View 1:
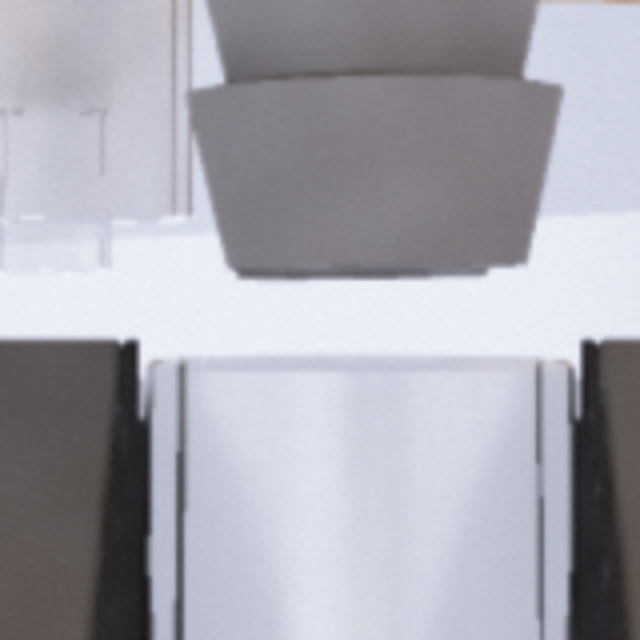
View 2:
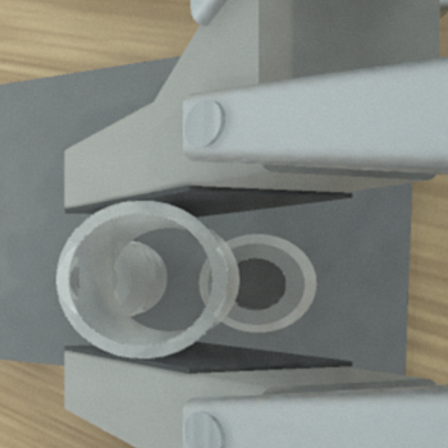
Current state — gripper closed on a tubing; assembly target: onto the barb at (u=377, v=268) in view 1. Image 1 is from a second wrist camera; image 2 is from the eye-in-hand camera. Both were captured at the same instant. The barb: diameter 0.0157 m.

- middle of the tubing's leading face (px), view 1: [359, 359]
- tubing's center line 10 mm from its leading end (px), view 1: [359, 595]
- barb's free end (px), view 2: [254, 284]
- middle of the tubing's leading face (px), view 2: [167, 279]
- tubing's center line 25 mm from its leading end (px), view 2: [136, 279]
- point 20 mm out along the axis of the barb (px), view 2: [252, 287]
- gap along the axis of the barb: 3.7 mm
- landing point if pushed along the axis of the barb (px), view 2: [170, 279]
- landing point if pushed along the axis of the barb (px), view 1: [358, 273]

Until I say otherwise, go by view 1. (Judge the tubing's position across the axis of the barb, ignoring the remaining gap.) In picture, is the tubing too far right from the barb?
No

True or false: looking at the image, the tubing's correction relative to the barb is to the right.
True

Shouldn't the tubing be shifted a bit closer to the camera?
Yes

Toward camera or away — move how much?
11.4 mm toward the camera.

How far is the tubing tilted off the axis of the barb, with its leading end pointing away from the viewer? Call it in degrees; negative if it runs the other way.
-1

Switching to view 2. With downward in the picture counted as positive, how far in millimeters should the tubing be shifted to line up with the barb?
+0.7 mm

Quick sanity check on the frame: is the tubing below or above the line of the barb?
Above
